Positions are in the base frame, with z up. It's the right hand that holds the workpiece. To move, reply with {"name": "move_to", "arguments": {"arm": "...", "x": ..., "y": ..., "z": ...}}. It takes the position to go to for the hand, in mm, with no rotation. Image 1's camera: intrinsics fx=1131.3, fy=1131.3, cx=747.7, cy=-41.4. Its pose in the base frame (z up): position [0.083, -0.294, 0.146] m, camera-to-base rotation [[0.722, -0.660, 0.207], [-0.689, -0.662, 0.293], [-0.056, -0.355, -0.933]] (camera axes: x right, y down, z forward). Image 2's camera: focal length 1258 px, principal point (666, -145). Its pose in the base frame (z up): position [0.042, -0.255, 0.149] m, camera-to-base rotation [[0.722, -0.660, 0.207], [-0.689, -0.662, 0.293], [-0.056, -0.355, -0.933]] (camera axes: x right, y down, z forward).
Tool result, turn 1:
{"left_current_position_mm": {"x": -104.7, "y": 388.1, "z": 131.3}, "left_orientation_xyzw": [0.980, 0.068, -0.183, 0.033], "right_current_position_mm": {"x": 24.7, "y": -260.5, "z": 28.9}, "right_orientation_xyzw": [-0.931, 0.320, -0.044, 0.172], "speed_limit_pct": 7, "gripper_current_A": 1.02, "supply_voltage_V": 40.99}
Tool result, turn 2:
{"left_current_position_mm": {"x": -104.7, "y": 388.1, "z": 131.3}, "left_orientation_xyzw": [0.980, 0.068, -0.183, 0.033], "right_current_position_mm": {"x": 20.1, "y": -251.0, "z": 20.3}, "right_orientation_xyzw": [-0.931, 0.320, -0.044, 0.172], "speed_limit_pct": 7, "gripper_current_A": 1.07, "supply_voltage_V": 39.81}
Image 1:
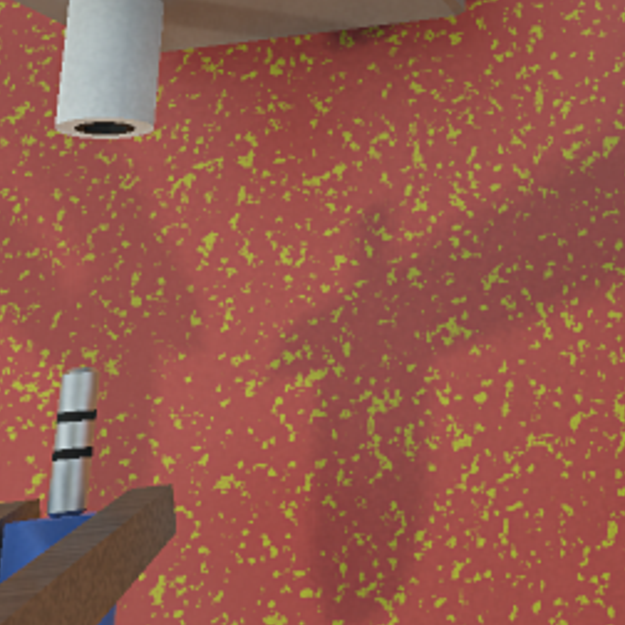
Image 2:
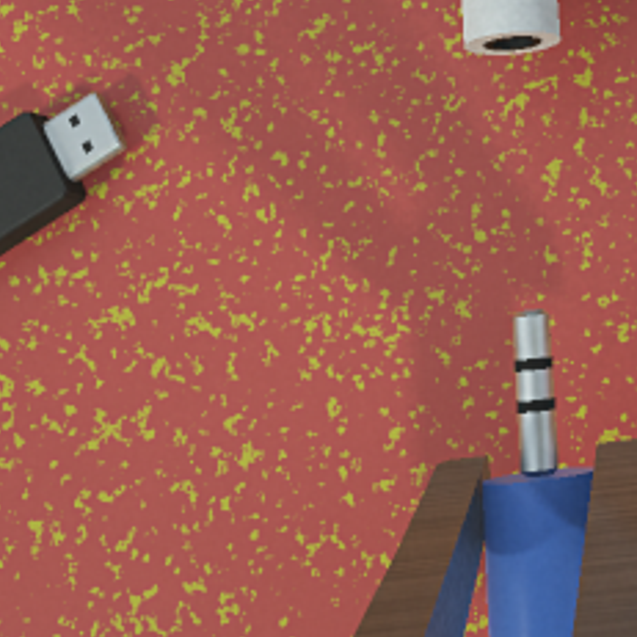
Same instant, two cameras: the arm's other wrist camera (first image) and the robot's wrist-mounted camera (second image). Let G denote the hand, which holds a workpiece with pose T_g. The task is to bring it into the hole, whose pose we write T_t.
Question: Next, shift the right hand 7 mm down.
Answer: {"name": "move_to", "arguments": {"arm": "right", "x": 20.1, "y": -251.0, "z": 13.3}}
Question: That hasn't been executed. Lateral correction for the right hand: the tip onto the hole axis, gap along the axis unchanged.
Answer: {"name": "move_to", "arguments": {"arm": "right", "x": 20.1, "y": -251.0, "z": 20.2}}
